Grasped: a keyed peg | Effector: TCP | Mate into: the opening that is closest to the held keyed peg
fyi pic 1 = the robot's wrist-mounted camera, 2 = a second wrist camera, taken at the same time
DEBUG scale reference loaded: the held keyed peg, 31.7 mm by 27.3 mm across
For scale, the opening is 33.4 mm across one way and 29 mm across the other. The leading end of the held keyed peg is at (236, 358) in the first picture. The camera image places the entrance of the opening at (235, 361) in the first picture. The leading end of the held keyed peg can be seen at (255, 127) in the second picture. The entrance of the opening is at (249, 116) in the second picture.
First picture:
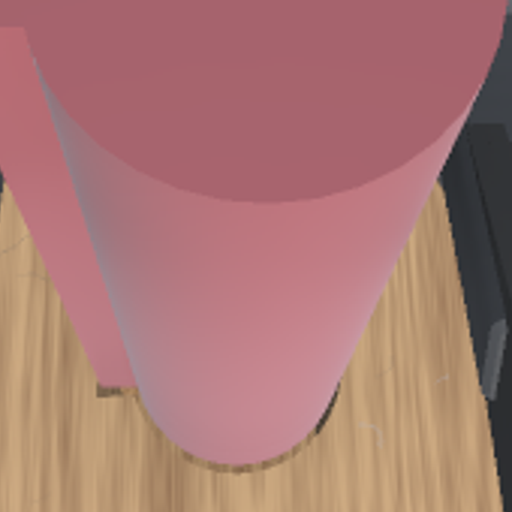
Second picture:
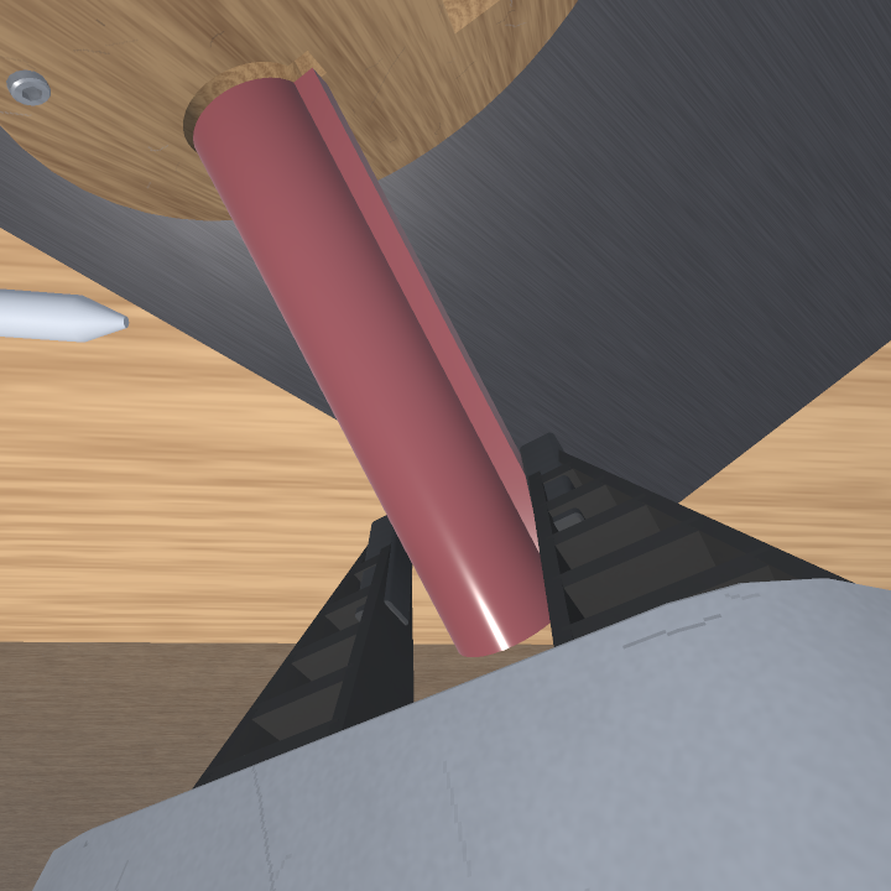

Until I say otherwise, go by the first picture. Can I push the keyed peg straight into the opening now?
Yes. It's lined up and straight, so slide it straight in.
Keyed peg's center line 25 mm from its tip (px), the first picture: (238, 320)
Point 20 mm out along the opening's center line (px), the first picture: (237, 332)
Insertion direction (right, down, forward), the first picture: [0.00, 0.43, 0.90]
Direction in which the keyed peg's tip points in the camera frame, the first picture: [0.00, 0.43, 0.90]
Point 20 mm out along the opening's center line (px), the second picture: (291, 197)
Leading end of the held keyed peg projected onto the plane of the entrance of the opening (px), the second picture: (249, 116)
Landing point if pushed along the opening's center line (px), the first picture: (235, 361)
